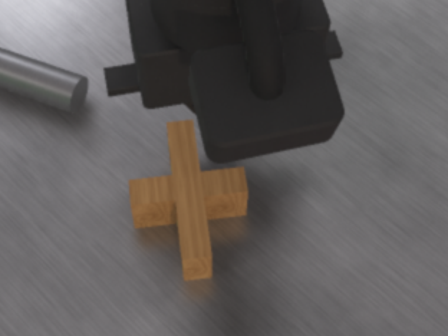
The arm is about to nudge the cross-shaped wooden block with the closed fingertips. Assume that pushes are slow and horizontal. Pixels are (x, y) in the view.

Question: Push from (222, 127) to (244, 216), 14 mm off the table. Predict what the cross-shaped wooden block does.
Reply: It slides, and turns clockwise by about 35° (seen from above).
